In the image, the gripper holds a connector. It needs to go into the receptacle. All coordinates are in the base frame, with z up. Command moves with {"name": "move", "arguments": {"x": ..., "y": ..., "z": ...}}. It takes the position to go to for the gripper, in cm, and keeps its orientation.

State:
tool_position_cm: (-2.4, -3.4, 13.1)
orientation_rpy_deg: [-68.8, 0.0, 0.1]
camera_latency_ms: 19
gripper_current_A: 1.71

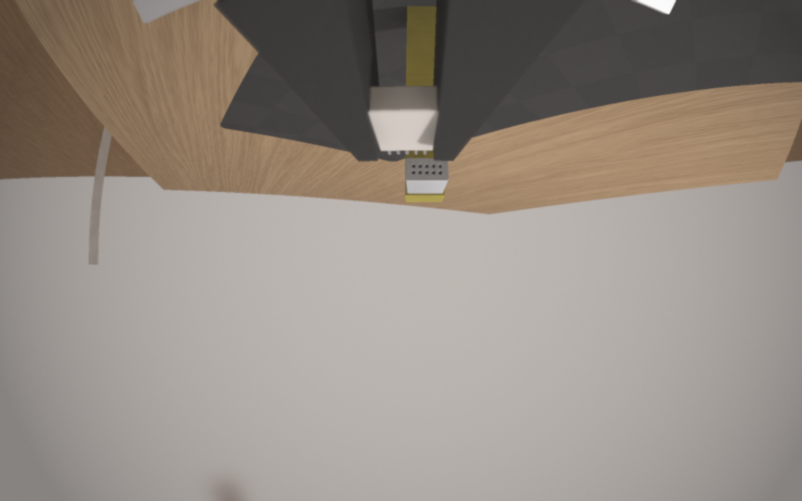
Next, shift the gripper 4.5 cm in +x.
{"name": "move", "arguments": {"x": 2.1, "y": -3.4, "z": 13.1}}
